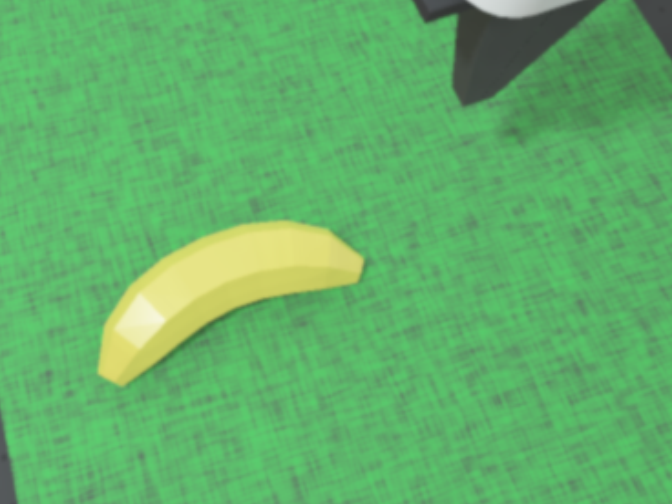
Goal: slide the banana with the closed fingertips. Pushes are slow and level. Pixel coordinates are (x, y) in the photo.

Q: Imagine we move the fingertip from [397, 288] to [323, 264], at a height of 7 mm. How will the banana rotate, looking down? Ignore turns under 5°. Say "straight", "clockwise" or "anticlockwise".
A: anticlockwise
